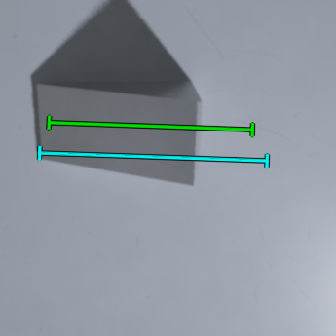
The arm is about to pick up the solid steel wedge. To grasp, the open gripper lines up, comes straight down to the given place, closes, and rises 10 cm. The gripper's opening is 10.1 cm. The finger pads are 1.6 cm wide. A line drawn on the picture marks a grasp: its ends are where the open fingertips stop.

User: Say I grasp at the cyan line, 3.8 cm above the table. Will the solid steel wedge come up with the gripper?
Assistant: No
